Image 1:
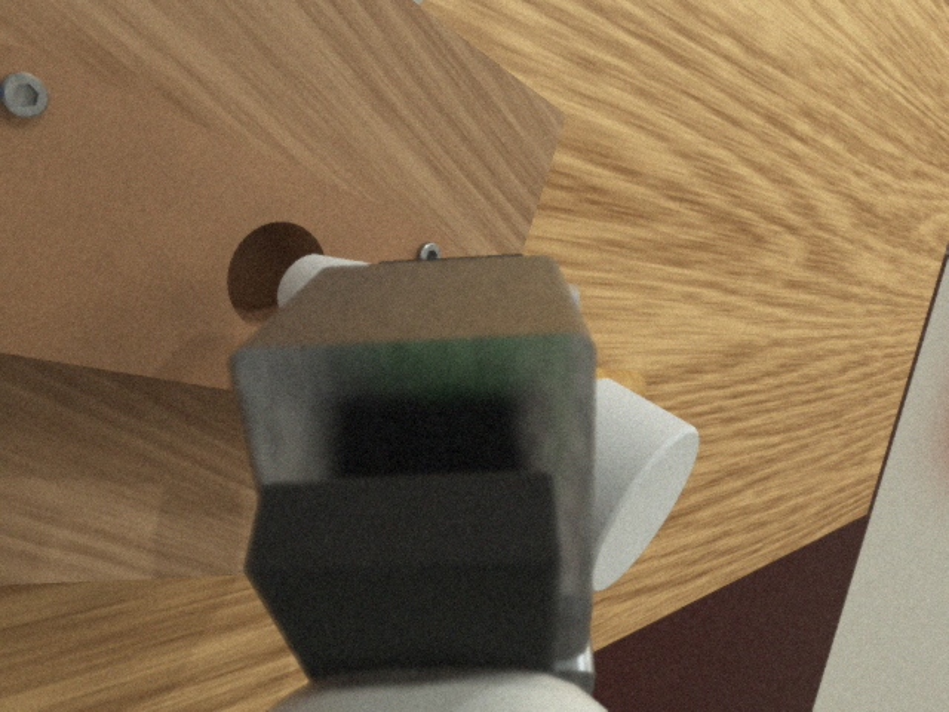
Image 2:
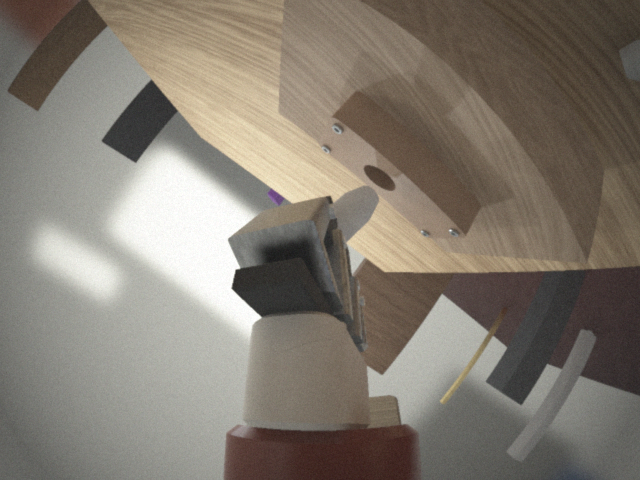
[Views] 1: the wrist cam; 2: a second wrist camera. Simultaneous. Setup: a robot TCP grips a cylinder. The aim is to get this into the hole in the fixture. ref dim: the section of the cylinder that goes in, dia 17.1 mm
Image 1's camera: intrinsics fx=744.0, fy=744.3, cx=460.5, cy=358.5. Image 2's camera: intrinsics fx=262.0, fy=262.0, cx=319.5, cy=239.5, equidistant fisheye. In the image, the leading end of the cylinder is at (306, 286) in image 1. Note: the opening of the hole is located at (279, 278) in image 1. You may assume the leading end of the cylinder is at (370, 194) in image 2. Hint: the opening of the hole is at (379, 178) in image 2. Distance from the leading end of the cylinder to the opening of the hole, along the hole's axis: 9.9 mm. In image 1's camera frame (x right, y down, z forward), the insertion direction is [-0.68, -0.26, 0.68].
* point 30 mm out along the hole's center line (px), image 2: (344, 225)
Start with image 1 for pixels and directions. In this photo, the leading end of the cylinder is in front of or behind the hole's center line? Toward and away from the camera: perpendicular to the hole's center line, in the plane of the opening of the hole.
in front
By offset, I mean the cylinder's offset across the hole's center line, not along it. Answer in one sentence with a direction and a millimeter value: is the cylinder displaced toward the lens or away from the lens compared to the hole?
It is displaced 1 mm toward the lens.
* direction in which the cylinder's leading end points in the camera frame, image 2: [0.70, -0.65, 0.30]
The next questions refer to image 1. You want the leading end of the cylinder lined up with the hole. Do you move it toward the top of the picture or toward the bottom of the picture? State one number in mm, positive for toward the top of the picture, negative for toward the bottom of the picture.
0
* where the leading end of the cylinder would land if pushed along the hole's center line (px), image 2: (381, 179)
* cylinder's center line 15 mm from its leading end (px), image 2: (349, 213)
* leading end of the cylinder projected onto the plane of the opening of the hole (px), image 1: (274, 275)
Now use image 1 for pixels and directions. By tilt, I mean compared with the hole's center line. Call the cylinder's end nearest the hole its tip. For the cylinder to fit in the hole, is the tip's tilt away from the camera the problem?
No
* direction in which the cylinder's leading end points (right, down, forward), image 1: [-0.73, -0.46, 0.50]
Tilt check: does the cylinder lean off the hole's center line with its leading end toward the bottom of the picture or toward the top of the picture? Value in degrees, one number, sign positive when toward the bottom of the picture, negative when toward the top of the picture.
-10
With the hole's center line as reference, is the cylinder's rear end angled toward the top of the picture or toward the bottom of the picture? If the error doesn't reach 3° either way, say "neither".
down
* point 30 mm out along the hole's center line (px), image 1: (390, 317)
